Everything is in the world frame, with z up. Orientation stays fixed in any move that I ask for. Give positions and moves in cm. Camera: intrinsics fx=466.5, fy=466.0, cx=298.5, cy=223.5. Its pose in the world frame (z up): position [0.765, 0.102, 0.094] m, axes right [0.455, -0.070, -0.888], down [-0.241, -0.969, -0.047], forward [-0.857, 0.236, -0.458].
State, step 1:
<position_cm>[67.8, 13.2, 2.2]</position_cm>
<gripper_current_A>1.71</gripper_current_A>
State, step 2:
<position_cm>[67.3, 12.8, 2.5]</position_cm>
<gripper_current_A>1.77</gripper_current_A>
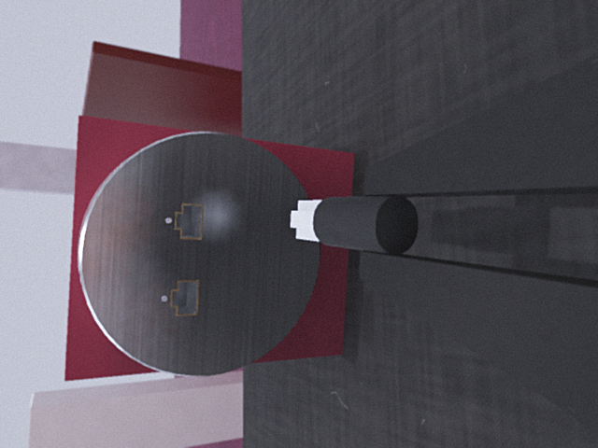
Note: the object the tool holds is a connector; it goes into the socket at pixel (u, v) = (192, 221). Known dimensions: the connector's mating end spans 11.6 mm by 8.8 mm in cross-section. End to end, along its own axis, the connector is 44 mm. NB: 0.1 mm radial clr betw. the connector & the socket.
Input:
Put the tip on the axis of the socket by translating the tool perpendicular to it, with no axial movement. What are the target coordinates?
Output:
[67.2, 12.5, 5.1]
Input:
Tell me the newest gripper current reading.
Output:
1.77 A
